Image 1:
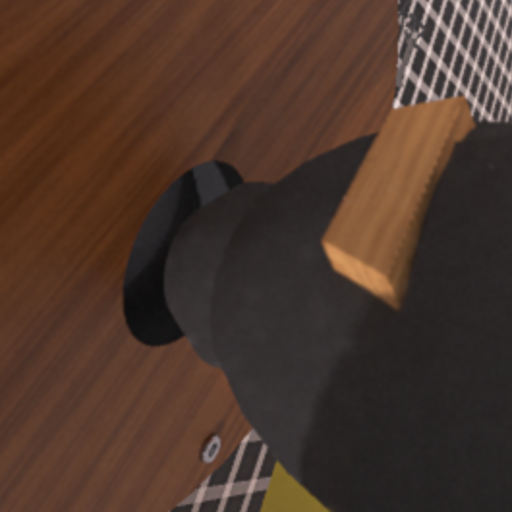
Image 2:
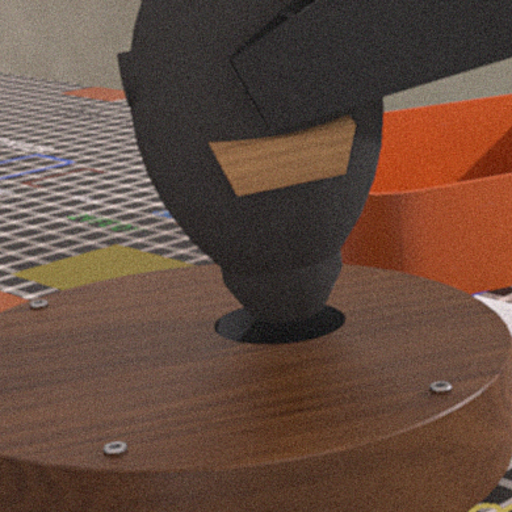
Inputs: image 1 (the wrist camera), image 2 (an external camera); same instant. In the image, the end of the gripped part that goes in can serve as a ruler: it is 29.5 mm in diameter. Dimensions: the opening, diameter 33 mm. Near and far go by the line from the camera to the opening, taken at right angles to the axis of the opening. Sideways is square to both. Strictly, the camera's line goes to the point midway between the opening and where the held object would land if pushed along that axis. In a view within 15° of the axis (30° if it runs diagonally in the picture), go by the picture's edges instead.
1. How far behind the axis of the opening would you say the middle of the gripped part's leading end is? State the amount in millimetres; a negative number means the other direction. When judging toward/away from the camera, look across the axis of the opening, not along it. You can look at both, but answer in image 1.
-2
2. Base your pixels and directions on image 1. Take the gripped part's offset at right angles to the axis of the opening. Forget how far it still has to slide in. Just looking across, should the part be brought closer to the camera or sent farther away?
farther away
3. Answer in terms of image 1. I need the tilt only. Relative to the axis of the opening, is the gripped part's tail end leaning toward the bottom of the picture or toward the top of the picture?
Up
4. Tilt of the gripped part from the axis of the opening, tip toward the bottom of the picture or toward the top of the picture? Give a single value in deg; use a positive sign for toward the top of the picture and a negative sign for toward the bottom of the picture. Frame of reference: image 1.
-9
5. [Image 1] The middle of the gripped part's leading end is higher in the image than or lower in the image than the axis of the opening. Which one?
Lower
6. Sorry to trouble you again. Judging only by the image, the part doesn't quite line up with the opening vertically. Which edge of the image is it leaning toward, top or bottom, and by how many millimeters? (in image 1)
Bottom, 1 mm
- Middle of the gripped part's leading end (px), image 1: (204, 263)
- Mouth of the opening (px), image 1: (192, 250)
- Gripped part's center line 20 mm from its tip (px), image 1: (293, 279)
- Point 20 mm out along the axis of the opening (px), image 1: (276, 288)
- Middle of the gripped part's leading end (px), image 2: (287, 303)
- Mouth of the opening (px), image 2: (280, 321)
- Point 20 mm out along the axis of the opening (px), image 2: (274, 244)
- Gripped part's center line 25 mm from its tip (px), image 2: (274, 211)
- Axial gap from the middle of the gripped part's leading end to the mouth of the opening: 5 mm
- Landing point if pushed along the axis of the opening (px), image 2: (288, 322)
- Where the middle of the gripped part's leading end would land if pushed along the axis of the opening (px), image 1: (183, 253)
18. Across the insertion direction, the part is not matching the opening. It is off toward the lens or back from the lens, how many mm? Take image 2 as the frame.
Toward the lens, 1 mm.
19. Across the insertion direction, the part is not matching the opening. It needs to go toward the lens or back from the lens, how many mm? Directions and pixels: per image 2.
Back from the lens, 1 mm.
